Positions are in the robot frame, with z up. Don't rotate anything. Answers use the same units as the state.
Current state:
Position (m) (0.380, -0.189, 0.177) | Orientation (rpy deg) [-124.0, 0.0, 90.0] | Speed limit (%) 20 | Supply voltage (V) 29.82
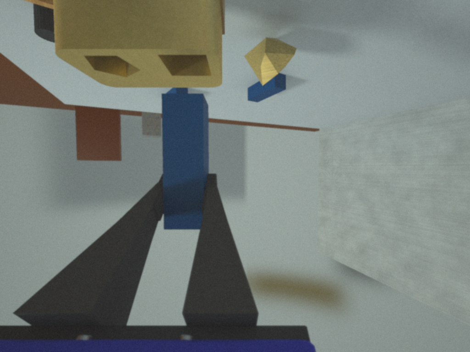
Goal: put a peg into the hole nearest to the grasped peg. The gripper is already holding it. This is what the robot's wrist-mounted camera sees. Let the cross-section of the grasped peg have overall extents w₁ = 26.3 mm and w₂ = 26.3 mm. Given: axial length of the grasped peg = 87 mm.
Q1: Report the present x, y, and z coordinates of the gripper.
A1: (0.380, -0.189, 0.177)
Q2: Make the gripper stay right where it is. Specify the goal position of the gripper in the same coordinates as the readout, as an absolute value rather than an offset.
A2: (0.380, -0.189, 0.177)
